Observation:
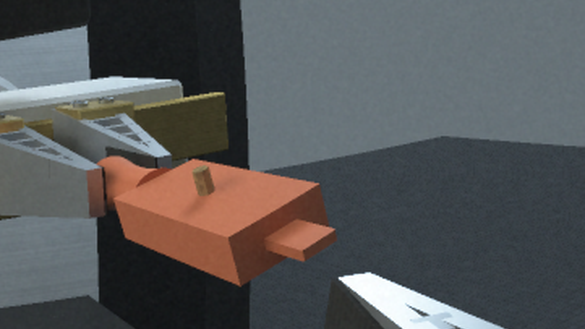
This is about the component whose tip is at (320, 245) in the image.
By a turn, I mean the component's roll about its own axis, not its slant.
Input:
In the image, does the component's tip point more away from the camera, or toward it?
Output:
Toward
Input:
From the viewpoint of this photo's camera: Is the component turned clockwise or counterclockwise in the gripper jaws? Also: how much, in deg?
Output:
Counterclockwise, 14 degrees
